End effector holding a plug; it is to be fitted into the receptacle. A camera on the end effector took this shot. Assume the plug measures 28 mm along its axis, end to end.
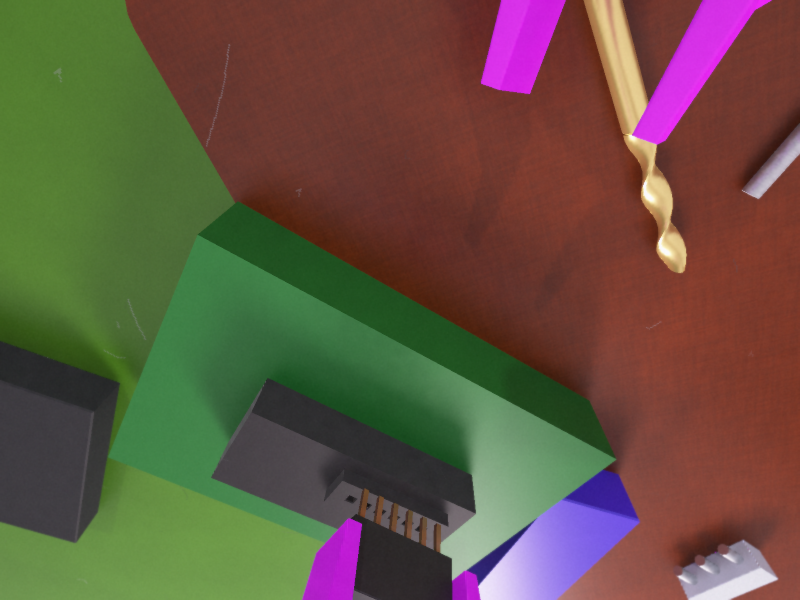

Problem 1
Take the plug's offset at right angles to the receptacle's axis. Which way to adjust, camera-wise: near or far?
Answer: Far.

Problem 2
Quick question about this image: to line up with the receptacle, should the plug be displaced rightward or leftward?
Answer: It should be displaced leftward.

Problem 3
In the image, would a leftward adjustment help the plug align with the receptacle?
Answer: Yes

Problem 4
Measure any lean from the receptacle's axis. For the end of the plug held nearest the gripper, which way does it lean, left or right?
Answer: left

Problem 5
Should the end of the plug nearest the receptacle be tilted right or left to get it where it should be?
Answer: left

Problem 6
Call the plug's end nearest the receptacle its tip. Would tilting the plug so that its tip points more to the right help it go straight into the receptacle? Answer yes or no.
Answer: no
